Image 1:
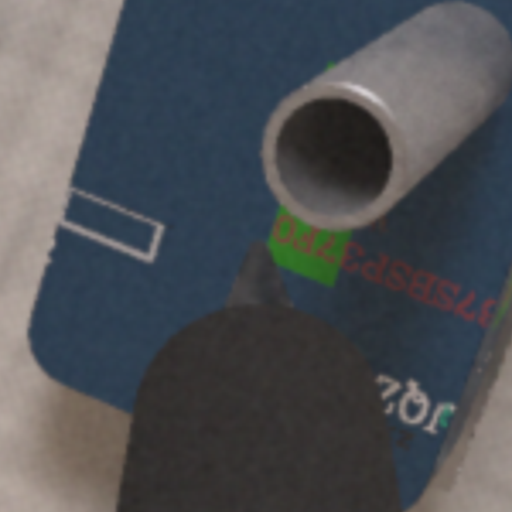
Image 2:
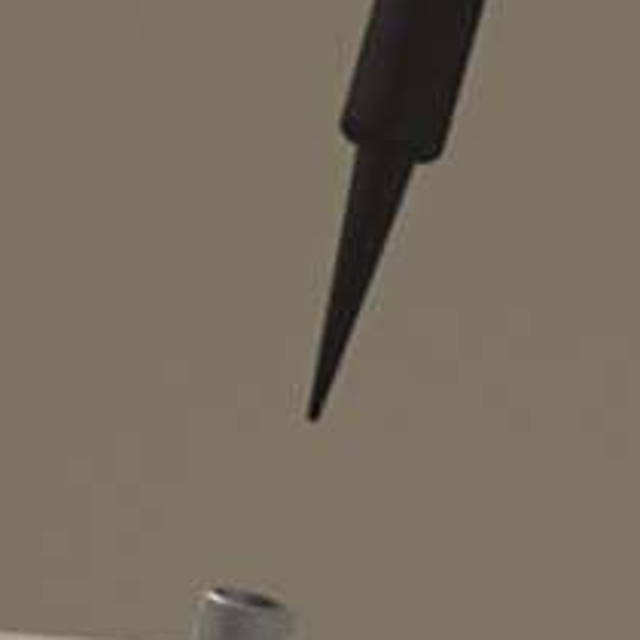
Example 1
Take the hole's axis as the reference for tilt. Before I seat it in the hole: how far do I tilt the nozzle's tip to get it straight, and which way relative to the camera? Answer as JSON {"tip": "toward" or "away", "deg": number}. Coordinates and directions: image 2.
{"tip": "away", "deg": 17}

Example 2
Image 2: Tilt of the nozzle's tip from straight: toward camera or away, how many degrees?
Toward, 17°

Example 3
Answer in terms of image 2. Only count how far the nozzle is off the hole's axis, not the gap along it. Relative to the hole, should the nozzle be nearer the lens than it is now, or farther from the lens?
Nearer

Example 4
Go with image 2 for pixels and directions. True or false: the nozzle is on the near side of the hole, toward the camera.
False

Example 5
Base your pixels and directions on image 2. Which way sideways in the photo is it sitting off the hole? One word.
right

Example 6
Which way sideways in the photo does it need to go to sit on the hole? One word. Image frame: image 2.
left

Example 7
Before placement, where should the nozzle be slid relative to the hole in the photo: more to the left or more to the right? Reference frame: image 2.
It should be slid more to the left.
